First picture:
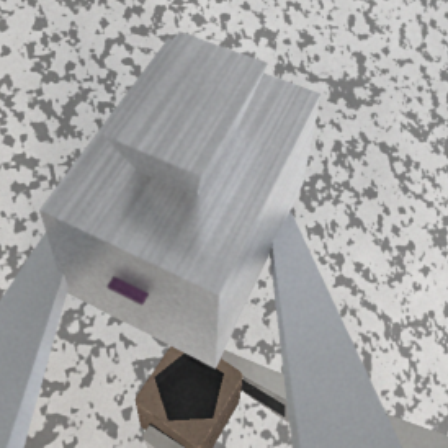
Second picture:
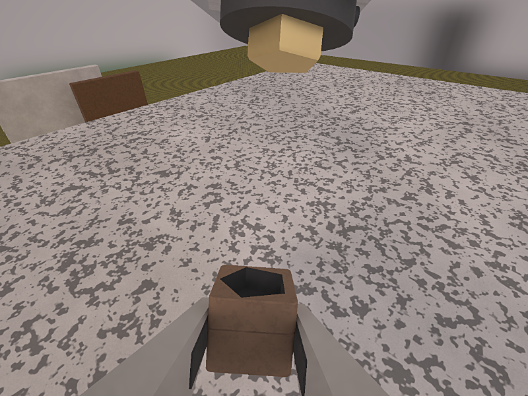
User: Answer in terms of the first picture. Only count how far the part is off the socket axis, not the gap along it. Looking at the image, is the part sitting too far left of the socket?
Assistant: No
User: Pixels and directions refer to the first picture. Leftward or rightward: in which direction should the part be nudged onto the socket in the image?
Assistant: Leftward
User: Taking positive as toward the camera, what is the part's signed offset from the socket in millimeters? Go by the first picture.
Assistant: -4 mm
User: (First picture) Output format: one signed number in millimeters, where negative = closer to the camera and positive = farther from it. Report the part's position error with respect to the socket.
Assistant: 4
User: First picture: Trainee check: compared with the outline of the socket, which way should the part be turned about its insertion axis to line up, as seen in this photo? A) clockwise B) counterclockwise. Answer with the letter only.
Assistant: A
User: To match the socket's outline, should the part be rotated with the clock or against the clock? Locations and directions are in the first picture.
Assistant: with
